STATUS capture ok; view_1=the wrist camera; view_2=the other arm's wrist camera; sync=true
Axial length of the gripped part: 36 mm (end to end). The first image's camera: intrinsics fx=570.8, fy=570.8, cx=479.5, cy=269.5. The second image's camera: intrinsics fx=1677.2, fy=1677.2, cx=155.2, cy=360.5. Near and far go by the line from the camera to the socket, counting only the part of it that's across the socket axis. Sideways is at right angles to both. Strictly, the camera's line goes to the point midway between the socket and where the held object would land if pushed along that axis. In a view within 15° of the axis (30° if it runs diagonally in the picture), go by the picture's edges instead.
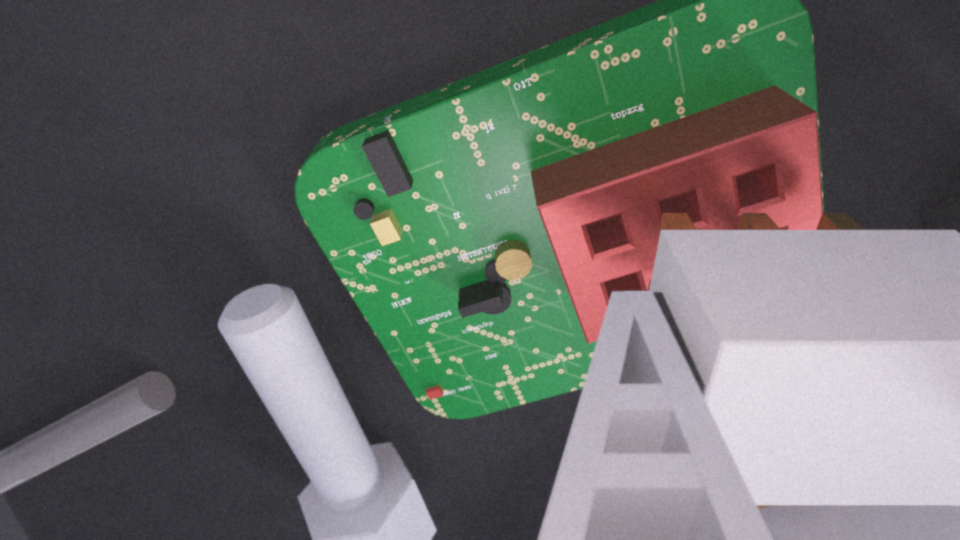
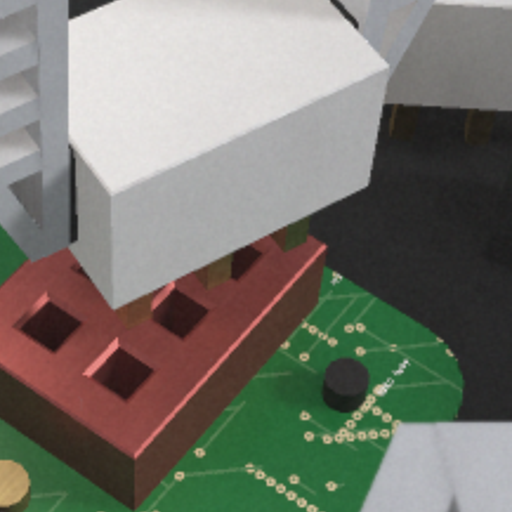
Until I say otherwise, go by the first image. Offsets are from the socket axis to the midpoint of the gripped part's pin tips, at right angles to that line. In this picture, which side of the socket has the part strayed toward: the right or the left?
It has strayed toward the right.

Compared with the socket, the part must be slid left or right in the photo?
Left

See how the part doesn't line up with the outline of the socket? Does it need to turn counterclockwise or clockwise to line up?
counterclockwise
